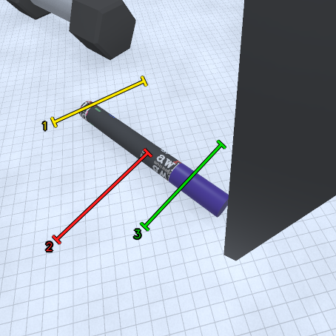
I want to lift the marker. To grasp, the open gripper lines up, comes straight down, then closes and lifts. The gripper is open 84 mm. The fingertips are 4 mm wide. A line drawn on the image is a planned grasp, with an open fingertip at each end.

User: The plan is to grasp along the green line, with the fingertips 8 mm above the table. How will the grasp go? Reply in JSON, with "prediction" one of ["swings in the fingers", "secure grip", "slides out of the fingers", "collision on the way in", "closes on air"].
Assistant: {"prediction": "secure grip"}
